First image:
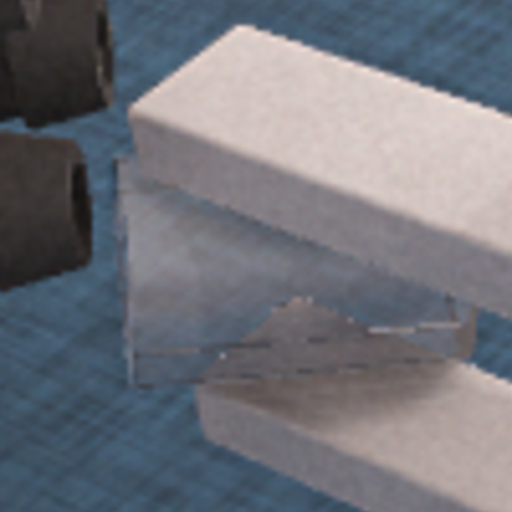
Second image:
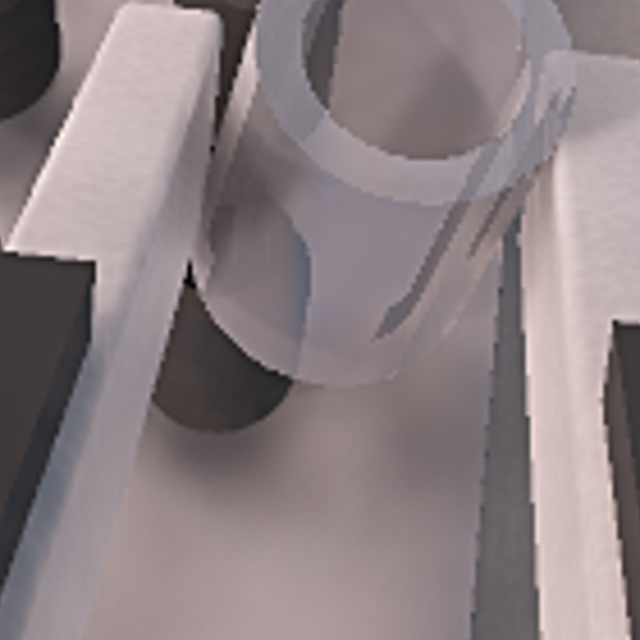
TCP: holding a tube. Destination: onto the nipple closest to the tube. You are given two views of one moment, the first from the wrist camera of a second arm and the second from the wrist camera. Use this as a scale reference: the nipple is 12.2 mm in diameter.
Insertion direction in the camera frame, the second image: [-0.06, 0.42, 0.91]
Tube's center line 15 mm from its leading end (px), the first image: (318, 256)
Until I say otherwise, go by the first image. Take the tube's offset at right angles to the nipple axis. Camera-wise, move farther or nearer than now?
Nearer
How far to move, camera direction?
4.1 mm toward the camera.
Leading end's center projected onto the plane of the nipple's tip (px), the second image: (328, 261)
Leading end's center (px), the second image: (329, 252)
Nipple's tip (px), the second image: (220, 249)
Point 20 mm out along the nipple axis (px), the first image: (348, 180)
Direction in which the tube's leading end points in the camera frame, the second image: [-0.19, 0.55, 0.81]
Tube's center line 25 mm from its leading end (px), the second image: (414, 60)
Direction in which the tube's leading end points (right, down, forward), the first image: [-0.99, 0.10, -0.10]
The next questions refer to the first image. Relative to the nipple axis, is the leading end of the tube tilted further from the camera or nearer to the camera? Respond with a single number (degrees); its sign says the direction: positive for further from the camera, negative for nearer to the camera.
-12
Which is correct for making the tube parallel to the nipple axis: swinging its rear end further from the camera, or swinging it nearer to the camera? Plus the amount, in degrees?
Nearer, 12°
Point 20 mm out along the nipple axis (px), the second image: (222, 151)
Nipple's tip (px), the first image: (80, 203)
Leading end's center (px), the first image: (121, 274)
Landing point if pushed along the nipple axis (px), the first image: (96, 276)
